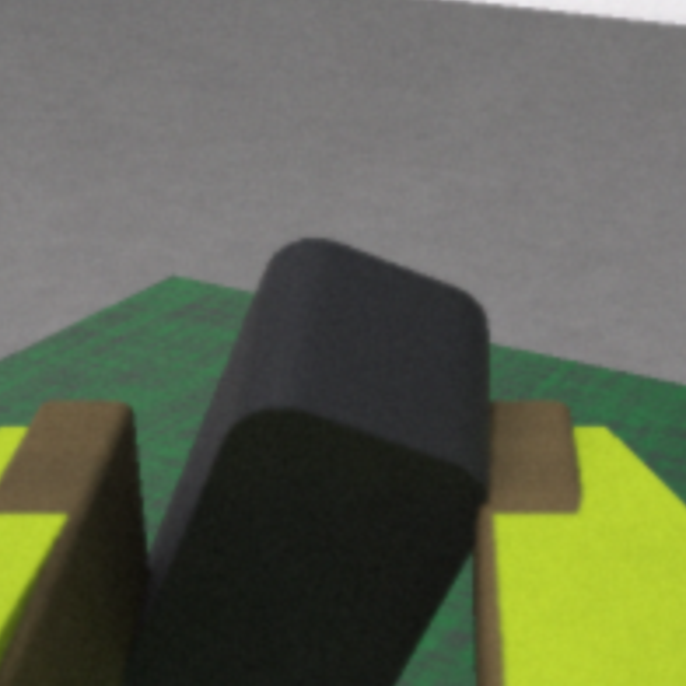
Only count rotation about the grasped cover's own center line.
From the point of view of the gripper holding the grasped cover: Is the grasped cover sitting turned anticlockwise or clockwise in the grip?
Clockwise
